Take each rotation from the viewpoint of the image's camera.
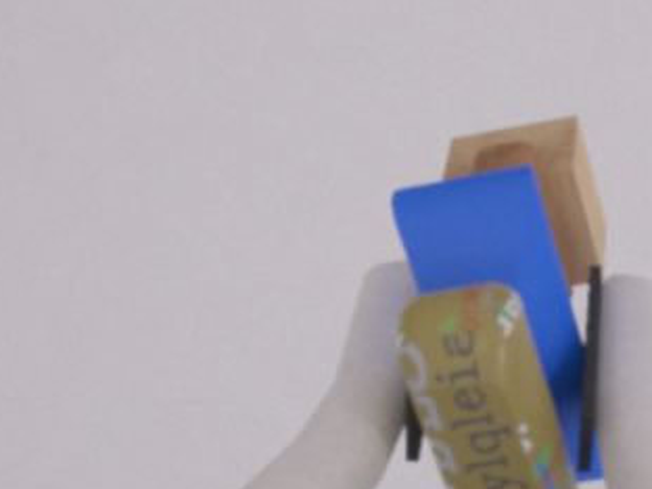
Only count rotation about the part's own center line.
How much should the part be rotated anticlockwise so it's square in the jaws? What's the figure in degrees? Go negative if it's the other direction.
-16.4
